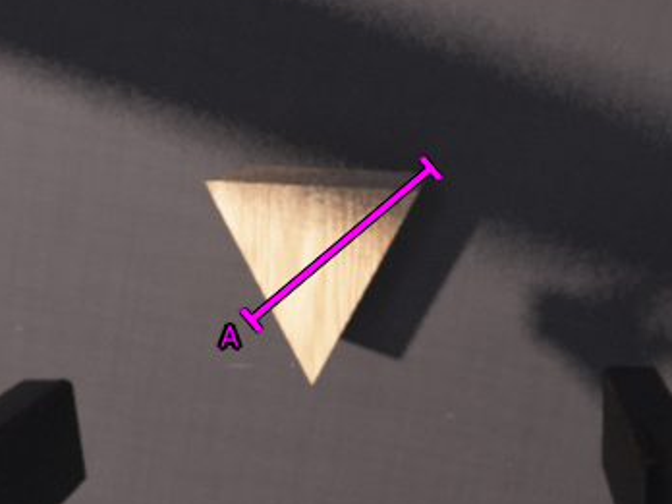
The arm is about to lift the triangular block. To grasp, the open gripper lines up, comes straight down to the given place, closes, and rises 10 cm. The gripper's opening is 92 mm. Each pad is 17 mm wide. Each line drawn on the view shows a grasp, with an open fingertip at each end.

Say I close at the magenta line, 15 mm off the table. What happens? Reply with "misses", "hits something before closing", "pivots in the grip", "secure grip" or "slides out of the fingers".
secure grip
